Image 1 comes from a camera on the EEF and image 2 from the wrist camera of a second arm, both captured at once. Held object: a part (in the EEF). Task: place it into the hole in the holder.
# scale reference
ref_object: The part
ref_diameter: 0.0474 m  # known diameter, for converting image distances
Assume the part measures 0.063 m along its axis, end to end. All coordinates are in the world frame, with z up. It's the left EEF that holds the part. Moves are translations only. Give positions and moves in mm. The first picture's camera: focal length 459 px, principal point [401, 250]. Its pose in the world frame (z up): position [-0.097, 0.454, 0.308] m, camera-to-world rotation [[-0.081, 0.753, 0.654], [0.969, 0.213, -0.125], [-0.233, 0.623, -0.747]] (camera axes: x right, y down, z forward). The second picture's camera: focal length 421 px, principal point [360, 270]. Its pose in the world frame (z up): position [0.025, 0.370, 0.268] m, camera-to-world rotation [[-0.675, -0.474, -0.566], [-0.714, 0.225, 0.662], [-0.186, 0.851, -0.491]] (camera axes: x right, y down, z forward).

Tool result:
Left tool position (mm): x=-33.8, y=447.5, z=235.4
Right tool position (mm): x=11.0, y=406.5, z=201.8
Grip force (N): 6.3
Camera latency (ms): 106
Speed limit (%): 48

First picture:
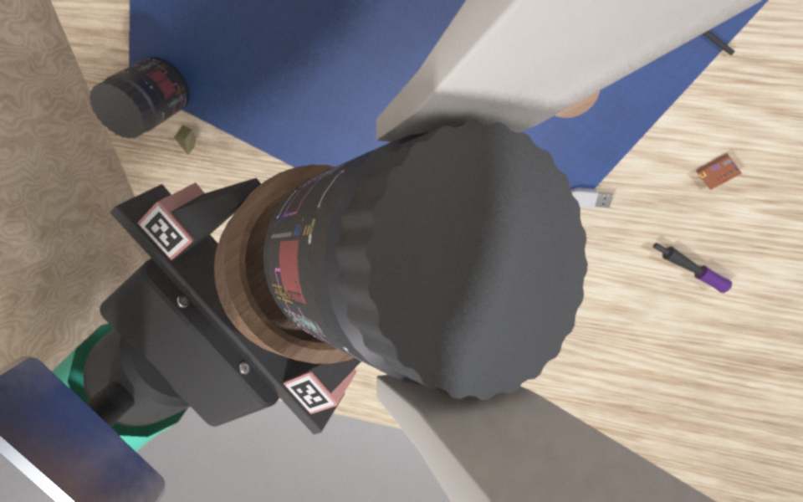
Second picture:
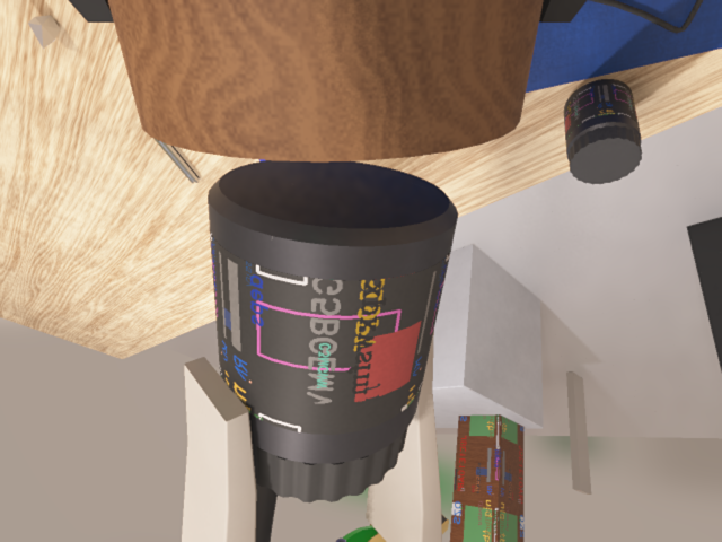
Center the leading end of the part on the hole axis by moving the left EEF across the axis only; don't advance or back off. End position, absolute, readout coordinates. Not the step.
x=-33.7, y=447.4, z=235.6
